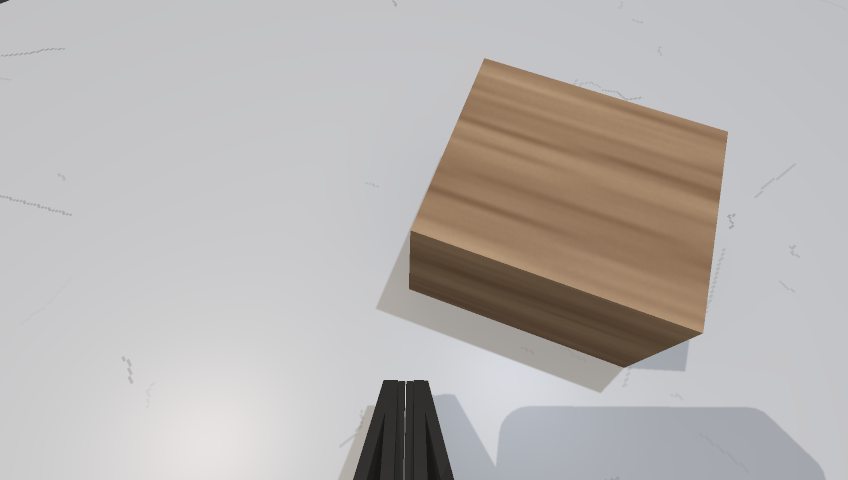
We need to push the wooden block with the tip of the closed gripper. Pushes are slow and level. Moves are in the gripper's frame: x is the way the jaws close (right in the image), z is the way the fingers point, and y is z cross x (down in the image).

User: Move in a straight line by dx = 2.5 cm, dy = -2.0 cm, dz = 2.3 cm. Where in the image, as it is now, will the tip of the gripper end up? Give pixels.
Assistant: [511, 271]

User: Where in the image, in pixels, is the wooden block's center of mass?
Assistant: [555, 216]

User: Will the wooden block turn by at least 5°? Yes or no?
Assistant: No

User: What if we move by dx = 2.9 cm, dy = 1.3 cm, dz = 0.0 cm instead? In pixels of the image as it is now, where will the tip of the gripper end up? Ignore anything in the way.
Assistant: [532, 449]

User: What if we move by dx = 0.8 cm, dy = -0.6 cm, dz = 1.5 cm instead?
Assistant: [440, 338]
